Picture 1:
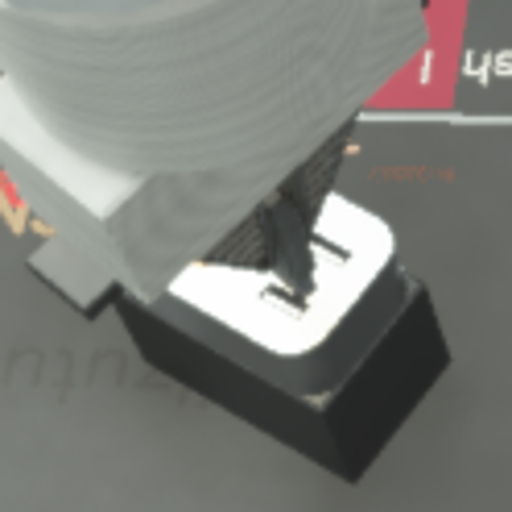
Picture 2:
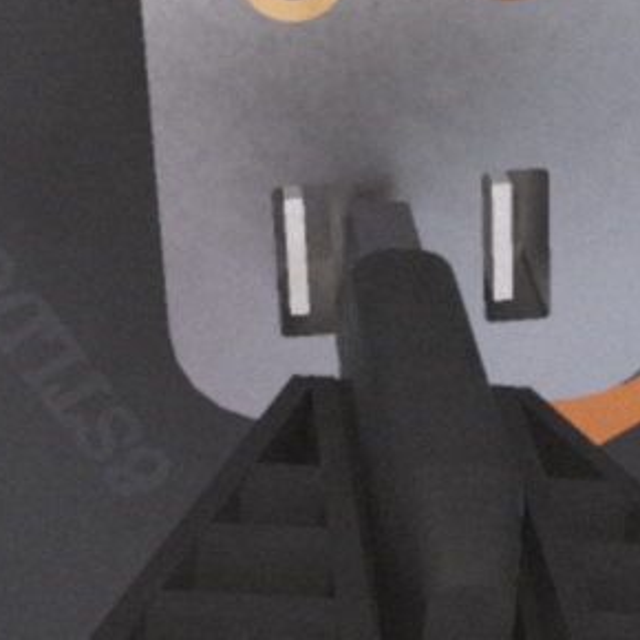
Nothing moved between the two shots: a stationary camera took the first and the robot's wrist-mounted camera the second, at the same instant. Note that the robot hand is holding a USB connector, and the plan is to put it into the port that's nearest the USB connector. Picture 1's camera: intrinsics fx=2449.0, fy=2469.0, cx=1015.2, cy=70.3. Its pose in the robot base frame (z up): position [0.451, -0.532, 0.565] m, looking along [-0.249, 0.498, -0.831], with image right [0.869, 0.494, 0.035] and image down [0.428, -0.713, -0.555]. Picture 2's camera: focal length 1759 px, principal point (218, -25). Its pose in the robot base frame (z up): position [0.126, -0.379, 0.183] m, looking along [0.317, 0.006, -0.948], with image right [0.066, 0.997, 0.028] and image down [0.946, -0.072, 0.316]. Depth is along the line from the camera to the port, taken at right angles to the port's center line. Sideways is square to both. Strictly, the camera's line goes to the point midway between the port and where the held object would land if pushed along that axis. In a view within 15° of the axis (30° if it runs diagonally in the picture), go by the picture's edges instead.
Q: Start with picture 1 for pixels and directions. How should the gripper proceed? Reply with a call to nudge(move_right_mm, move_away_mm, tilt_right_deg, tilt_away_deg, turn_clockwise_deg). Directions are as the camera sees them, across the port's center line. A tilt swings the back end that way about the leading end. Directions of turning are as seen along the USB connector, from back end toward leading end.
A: nudge(-3.7, -2.3, -1, 1, -7)
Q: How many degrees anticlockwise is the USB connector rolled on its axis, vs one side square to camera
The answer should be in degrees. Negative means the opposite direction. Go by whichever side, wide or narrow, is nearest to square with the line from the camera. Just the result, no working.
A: +25.7
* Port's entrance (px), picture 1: (284, 300)
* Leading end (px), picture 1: (293, 280)
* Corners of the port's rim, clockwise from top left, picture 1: (269, 279), (312, 304), (298, 321), (255, 296)
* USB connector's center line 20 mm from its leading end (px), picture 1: (276, 237)
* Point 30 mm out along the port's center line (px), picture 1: (254, 234)
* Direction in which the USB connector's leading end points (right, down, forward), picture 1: [-0.06, 0.55, 0.84]
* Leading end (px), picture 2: (371, 272)
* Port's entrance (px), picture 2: (309, 261)
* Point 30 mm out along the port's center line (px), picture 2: (349, 502)
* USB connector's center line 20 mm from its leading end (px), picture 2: (407, 431)
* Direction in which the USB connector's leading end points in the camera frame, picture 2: [-0.03, -0.34, 0.94]
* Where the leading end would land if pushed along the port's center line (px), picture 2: (368, 257)
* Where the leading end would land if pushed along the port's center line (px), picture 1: (296, 285)
